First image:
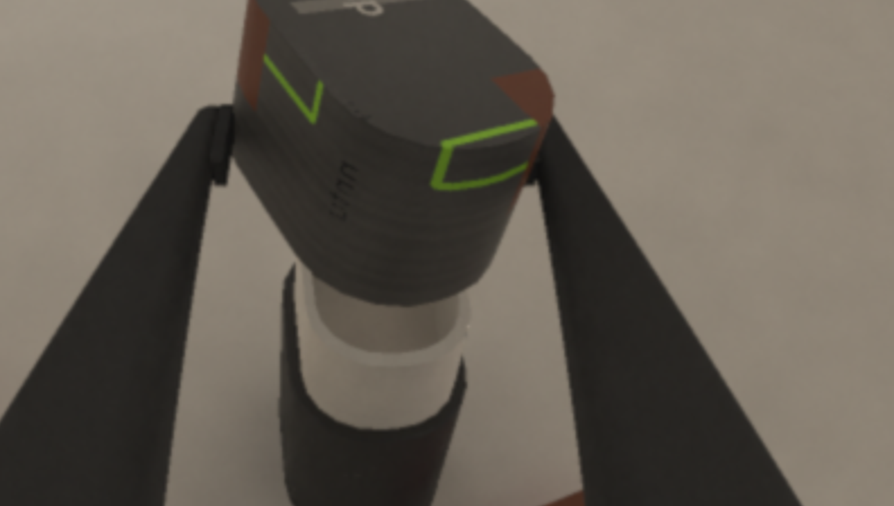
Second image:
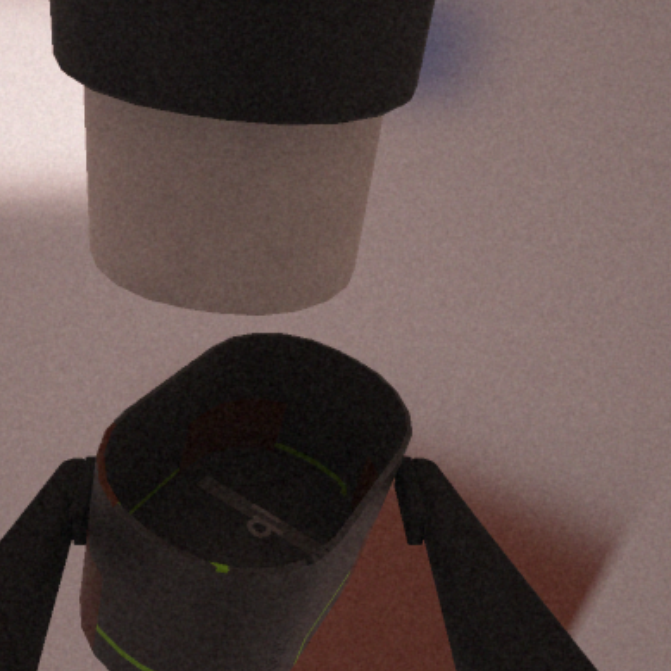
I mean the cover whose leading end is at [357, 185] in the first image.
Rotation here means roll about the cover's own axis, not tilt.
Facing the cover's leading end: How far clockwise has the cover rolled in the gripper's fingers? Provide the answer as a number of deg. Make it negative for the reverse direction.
31
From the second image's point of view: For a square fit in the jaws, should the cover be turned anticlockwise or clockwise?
anticlockwise
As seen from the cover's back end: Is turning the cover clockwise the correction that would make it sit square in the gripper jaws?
yes
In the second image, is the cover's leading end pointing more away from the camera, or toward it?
toward
